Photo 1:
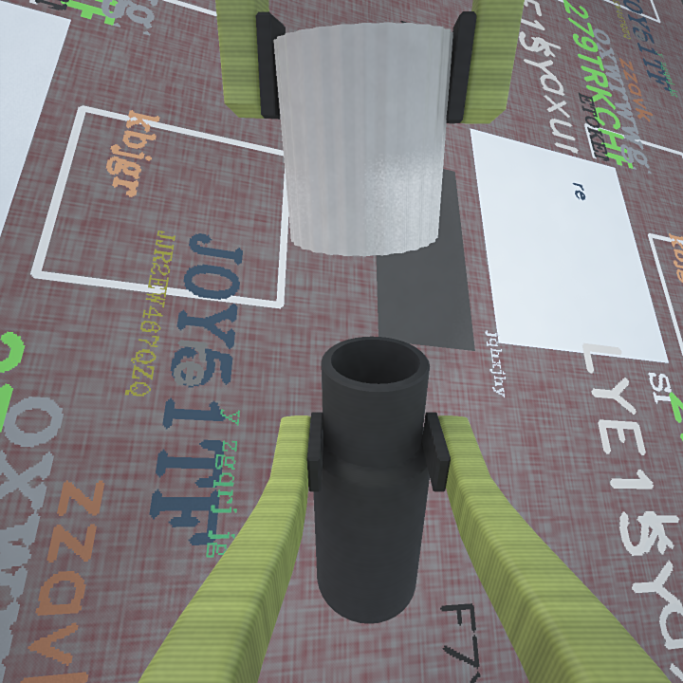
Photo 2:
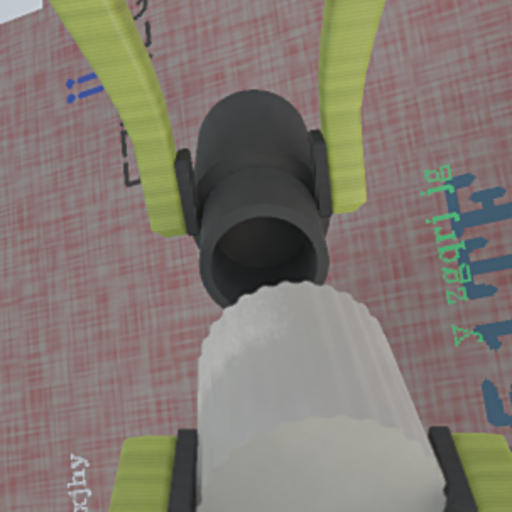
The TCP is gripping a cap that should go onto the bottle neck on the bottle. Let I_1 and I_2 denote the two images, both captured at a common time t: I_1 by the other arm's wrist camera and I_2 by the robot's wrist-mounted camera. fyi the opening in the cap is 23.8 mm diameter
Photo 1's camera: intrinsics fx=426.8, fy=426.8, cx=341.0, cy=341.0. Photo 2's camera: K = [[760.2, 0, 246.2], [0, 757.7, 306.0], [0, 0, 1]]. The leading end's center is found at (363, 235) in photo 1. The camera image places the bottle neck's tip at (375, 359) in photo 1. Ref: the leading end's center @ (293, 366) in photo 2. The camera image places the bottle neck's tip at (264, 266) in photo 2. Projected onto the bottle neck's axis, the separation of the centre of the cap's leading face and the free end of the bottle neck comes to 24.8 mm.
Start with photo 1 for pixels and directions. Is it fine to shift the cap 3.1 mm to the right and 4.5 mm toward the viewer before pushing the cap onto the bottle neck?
Yes. It's already straight, so go ahead.
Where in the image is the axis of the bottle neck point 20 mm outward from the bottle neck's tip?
(379, 266)
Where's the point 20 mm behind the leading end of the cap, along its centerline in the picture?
(362, 117)
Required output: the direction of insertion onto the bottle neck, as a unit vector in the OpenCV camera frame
[0.00, 0.89, 0.46]
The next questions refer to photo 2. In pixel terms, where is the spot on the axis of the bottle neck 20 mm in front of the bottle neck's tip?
(269, 325)
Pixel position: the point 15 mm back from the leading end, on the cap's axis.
(305, 429)
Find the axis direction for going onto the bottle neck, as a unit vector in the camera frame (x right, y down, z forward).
[-0.02, -0.49, 0.87]
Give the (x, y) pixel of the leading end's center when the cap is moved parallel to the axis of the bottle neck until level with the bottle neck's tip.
(283, 287)
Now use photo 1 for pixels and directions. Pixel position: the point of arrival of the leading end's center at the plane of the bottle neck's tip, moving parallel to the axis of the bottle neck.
(361, 349)
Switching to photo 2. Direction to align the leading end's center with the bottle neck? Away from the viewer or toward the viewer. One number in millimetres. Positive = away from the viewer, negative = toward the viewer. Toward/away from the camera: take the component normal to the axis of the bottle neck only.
-4.6
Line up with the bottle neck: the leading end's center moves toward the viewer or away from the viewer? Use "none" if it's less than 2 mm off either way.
toward
